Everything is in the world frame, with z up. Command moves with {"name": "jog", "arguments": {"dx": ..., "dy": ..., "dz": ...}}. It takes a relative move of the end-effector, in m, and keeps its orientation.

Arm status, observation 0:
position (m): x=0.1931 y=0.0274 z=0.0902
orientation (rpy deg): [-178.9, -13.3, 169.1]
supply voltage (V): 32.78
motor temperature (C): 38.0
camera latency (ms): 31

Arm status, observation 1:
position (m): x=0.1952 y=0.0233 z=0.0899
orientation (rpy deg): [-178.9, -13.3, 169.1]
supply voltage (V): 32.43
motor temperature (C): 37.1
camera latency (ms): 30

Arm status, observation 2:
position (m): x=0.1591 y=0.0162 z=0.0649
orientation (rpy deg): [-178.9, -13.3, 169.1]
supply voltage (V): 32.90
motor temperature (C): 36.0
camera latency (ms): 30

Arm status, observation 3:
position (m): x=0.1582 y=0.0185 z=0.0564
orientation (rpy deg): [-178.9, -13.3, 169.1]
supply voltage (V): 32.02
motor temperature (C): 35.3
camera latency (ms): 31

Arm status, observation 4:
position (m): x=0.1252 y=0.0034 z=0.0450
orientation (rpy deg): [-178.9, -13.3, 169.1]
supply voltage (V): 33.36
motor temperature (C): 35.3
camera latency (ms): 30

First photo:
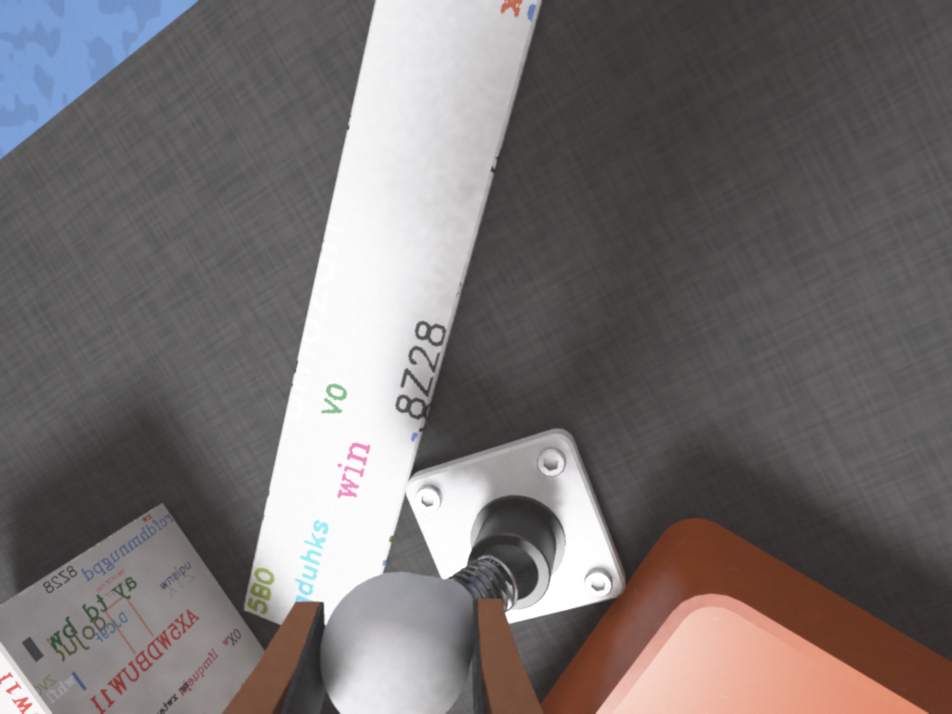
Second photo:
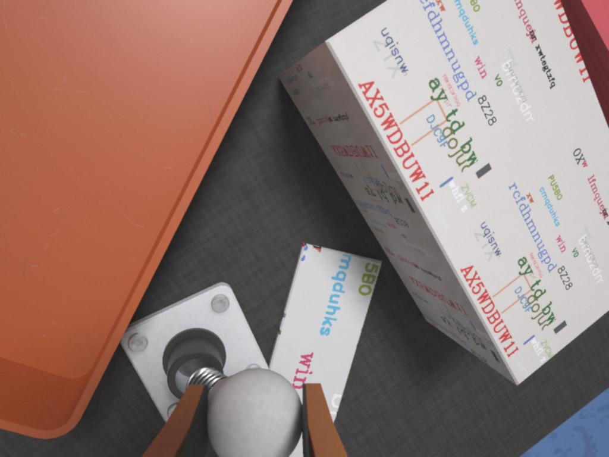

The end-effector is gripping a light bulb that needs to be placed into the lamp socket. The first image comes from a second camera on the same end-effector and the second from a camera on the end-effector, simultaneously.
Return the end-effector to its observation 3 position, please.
{"name": "jog", "arguments": {"dx": 0.0330, "dy": 0.0151, "dz": 0.0114}}

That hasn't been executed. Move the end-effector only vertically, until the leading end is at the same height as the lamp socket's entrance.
{"name": "jog", "arguments": {"dx": 0.0000, "dy": 0.0000, "dz": -0.0042}}
